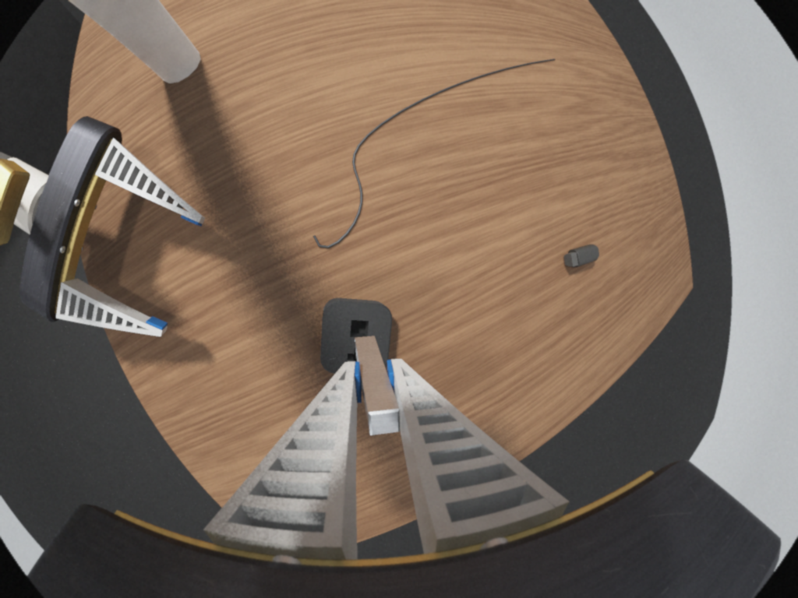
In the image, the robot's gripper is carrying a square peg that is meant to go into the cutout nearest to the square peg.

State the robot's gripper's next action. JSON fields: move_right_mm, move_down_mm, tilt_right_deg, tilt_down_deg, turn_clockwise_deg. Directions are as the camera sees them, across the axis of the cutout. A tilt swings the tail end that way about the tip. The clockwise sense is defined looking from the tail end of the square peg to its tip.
{"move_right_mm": 1.4, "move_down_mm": 0.4, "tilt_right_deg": 2, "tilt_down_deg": -8, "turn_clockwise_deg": 9}
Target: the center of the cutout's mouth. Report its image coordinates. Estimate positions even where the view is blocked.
[359, 329]
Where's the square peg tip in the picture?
[365, 345]
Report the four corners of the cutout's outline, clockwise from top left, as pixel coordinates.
[351, 319], [368, 320], [367, 338], [350, 337]
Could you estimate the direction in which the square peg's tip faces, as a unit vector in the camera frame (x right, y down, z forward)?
[-0.20, -0.26, 0.94]
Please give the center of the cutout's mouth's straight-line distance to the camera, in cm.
21.6 cm
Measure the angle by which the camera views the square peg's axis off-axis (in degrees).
25°
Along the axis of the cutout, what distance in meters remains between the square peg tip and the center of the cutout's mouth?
Unclear when looking along the axis: about 0.0290 to 0.0510 m. A look from the side would settle it.
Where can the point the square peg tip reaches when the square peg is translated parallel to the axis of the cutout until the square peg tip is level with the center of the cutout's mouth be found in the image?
[357, 328]
